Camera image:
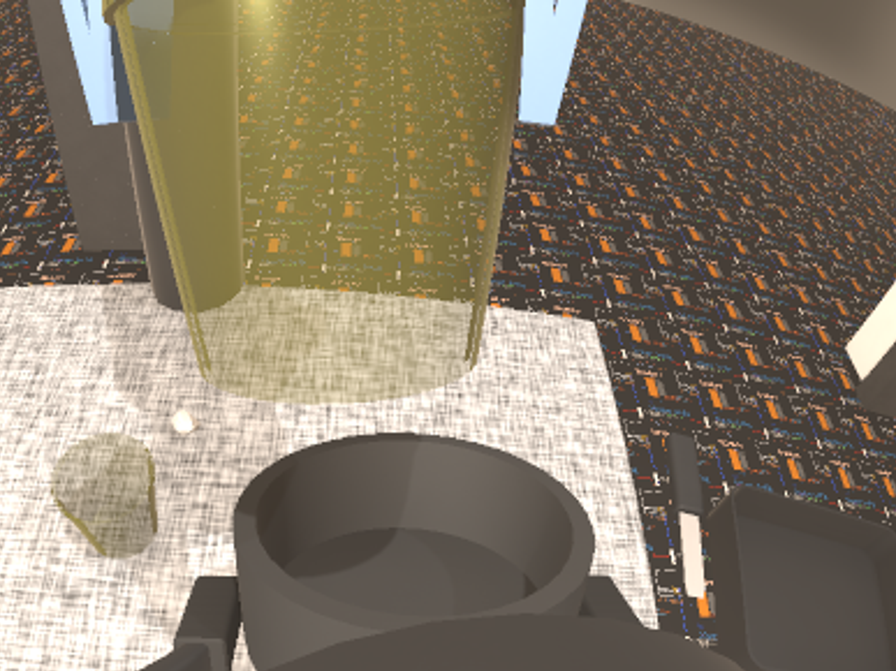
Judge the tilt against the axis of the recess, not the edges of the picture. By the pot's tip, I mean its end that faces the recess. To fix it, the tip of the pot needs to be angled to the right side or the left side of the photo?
It needs to be angled to the left side.
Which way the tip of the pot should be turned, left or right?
It should be turned to the left.
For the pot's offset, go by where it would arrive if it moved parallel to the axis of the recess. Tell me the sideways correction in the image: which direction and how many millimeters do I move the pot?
Right, 13.9 mm
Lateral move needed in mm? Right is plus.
13.9 mm
